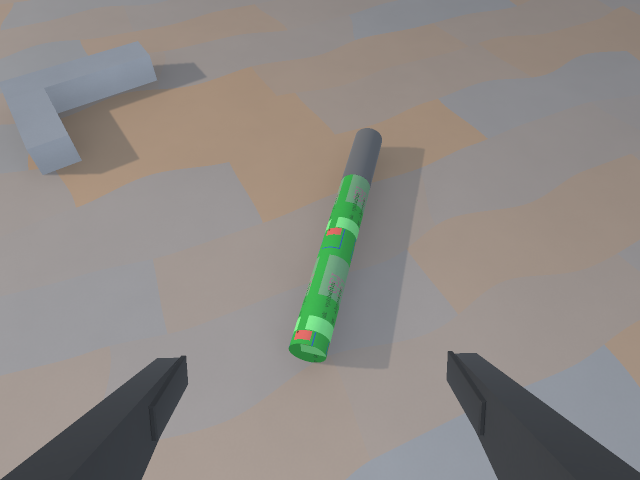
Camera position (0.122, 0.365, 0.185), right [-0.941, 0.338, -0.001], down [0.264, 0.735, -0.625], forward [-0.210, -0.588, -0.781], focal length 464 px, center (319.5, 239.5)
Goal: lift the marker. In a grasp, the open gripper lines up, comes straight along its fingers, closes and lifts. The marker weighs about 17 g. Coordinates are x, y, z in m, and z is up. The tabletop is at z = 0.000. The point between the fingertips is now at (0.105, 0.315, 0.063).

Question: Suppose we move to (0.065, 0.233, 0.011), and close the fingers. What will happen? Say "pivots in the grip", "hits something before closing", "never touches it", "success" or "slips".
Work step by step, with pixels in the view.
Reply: Open fingertips: (266, 234) and (414, 232)
Their height above the table: 0.011 m
Way in: clear.
The fingers overlap it by 0.013 m from their tips.
Width at the pads: 0.016 m
Once gripped, the pads press on it about 20° from head-on.
Weight: about 17 g
Center of mass: (343, 226)
The pads can hold that.
Answer: success

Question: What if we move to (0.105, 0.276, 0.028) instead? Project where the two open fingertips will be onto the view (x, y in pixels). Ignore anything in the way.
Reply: (190, 314) and (377, 311)

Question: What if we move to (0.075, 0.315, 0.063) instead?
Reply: (291, 336) and (537, 332)

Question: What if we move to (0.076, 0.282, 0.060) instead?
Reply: (260, 256) and (473, 254)

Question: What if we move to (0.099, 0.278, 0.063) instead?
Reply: (187, 261) and (407, 258)

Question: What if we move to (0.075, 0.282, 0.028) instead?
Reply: (270, 304) and (454, 301)

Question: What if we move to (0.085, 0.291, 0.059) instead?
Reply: (241, 287) and (463, 283)

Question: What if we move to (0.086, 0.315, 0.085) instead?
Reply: (246, 307) and (534, 303)

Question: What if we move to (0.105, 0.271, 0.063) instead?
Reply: (165, 252) and (381, 249)
